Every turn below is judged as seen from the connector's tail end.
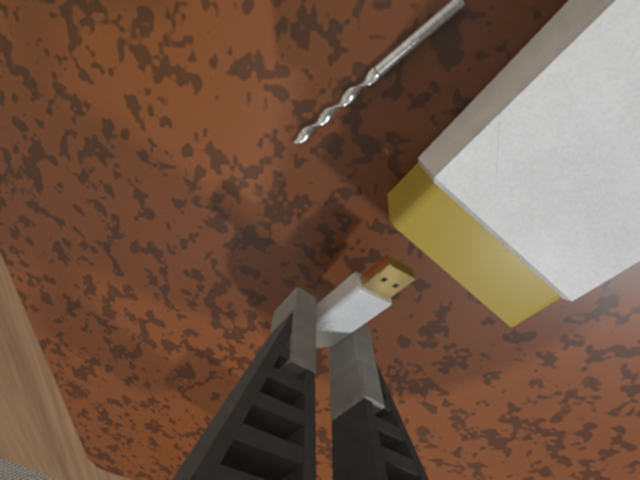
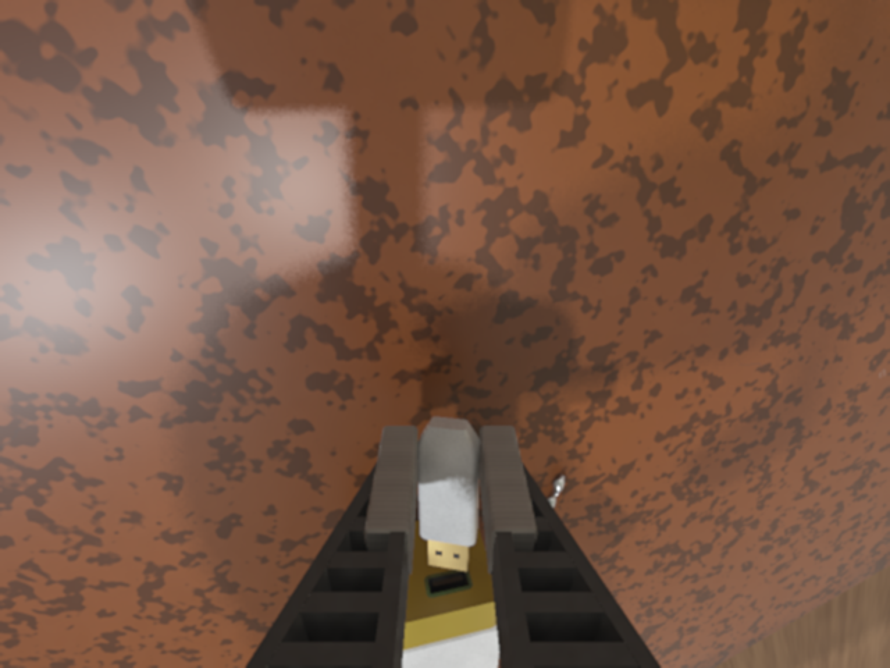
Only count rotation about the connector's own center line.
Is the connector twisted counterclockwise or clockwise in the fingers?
clockwise

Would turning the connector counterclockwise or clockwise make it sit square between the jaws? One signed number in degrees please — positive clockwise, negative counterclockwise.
-11
